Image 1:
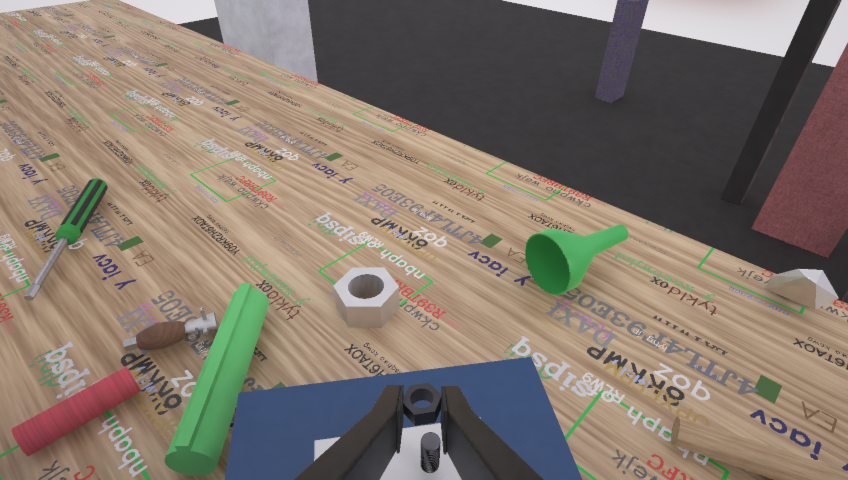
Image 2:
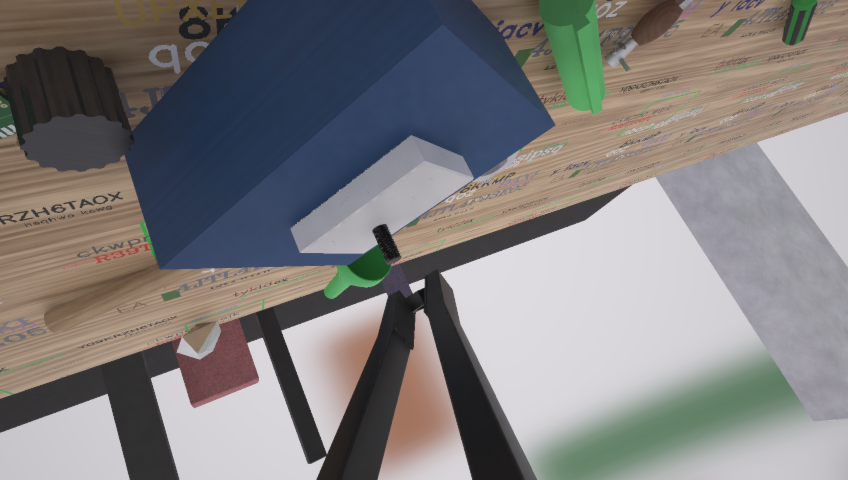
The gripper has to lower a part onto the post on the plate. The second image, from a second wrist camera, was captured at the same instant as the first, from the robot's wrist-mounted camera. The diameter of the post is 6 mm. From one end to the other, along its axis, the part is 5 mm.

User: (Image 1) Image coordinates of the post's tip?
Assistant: (430, 440)

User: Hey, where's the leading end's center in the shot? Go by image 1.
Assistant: (422, 409)

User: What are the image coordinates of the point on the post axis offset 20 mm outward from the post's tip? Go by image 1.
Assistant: (432, 400)

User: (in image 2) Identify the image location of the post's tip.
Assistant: (394, 260)

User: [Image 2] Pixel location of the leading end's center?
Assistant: (417, 292)

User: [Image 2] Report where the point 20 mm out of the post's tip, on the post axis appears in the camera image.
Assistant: (418, 312)

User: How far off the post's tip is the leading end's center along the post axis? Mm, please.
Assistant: 13.7 mm

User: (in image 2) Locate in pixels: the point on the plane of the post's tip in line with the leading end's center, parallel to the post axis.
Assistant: (401, 257)

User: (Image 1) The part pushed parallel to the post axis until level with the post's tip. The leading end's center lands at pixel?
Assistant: (422, 436)

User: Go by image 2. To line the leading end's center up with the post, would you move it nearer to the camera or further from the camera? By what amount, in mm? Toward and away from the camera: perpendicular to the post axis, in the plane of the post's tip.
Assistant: Nearer, 0.2 mm

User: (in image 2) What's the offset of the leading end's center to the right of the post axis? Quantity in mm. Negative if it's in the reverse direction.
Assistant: +2.8

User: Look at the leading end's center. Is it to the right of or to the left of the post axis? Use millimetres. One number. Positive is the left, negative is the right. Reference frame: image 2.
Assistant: -2.8

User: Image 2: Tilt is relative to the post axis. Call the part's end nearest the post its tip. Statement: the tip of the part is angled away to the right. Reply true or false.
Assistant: false

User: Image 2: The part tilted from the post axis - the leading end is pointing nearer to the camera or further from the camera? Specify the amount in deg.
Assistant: Nearer, 2°

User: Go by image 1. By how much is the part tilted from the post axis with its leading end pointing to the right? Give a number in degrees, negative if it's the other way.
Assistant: +3

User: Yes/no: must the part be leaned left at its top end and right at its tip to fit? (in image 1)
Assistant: no
